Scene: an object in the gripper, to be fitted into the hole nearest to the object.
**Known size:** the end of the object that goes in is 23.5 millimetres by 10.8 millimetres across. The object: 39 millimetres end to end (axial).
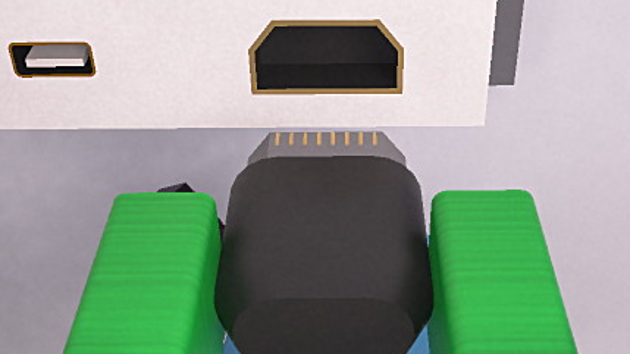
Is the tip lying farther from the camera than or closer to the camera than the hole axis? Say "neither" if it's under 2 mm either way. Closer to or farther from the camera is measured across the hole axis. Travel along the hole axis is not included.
farther
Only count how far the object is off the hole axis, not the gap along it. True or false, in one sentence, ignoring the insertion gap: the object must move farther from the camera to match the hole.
False, it must not move farther from the camera.
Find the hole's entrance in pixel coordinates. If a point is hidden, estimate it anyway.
(326, 57)
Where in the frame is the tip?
(326, 162)
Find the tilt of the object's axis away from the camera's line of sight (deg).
31.4
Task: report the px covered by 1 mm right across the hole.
6.0
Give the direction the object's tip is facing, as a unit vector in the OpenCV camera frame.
[-0.01, -0.64, 0.76]
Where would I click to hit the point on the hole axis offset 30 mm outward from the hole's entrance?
(324, 150)
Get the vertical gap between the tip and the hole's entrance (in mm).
25.4
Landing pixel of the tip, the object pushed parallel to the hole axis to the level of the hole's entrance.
(328, 84)
